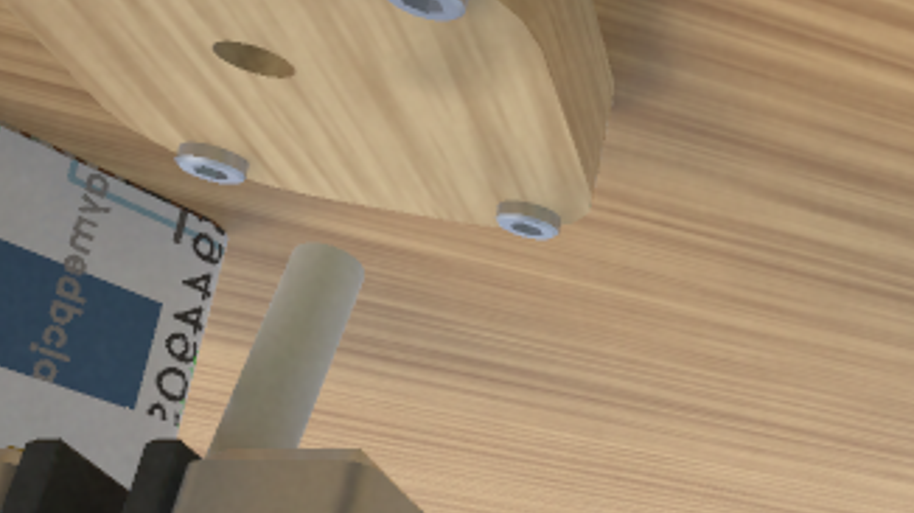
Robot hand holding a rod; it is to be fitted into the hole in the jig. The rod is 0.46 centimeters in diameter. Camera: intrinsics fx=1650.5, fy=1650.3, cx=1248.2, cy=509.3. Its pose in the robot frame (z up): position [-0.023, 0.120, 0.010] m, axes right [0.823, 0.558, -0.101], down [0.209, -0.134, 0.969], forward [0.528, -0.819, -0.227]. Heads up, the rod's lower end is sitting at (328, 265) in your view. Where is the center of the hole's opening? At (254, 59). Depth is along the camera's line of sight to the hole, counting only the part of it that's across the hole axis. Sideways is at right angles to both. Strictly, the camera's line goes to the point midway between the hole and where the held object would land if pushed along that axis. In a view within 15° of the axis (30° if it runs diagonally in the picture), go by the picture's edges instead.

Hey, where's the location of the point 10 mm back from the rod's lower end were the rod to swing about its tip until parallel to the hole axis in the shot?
(295, 404)
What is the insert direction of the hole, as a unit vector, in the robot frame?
[0.00, 0.00, -1.00]
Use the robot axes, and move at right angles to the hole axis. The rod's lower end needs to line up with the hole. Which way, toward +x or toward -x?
-x
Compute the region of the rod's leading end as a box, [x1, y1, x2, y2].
[291, 242, 365, 287]
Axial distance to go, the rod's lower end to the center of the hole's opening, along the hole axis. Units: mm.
11.9 mm
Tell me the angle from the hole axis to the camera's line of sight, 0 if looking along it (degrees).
69°
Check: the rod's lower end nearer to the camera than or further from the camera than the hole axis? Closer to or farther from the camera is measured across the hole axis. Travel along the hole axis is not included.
further
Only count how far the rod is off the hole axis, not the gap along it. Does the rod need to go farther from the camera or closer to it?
Closer to the camera, by 2.4 mm.
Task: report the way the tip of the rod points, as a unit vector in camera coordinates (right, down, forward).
[0.00, -0.83, 0.55]
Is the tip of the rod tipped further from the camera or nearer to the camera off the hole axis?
further
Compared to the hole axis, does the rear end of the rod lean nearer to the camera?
yes
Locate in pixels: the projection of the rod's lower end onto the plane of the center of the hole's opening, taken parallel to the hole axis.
(367, 107)
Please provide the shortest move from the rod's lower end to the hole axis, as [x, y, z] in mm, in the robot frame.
[-7.1, 2.3, 0.0]
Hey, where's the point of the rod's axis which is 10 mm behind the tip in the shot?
(281, 380)
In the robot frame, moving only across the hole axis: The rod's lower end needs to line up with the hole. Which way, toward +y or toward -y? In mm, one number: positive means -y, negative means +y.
-2.3
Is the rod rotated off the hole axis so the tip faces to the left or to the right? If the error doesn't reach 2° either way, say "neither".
right
